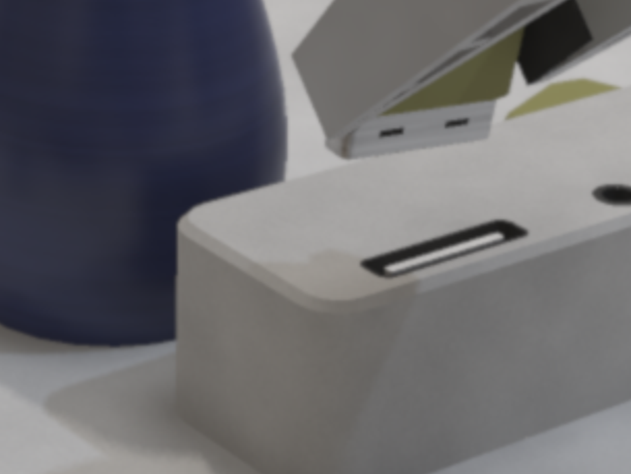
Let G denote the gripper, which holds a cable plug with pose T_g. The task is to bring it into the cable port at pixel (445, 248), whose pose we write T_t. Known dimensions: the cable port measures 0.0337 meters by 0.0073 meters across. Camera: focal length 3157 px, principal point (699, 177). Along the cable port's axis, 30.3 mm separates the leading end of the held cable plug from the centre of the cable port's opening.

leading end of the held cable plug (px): (407, 141)
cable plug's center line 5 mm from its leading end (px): (413, 115)
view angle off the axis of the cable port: 65°
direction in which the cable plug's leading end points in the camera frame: [-0.22, 0.90, 0.39]
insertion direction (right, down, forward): [-0.08, 0.91, 0.40]
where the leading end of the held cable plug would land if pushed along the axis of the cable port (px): (400, 299)
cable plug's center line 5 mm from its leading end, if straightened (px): (408, 115)

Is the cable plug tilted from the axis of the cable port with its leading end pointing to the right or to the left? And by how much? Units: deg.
8° left

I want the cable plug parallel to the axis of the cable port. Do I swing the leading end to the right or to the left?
right

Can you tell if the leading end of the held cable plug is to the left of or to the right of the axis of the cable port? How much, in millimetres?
8 mm left

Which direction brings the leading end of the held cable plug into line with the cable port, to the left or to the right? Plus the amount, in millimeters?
8 mm right

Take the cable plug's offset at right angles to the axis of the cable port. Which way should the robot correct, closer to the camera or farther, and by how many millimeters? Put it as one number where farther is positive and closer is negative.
+22 mm

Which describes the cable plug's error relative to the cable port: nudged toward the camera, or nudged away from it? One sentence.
It's nudged toward the camera.
